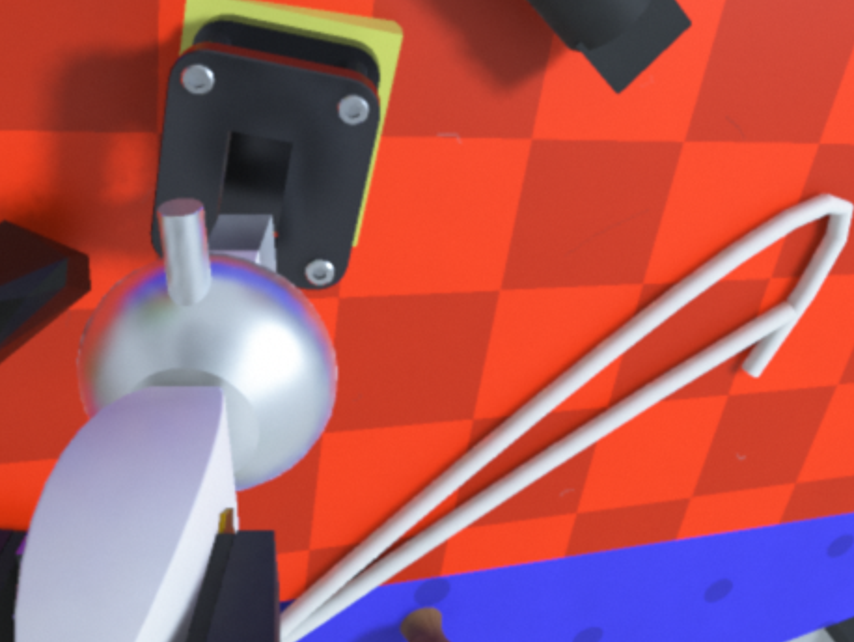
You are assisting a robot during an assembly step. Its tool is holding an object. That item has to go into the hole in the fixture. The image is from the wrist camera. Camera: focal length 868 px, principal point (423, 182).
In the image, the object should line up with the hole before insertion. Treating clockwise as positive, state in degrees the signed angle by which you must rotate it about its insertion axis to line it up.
+13°

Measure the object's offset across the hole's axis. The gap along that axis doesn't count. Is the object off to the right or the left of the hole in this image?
The right

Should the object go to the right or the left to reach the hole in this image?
The left

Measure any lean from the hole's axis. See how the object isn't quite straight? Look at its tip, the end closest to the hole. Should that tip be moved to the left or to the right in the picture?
Left

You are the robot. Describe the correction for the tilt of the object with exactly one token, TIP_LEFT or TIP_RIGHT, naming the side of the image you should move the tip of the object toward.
TIP_LEFT

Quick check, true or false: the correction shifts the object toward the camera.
True

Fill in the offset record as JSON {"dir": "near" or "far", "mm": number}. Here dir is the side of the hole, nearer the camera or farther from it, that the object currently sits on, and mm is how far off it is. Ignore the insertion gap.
{"dir": "far", "mm": 8.0}
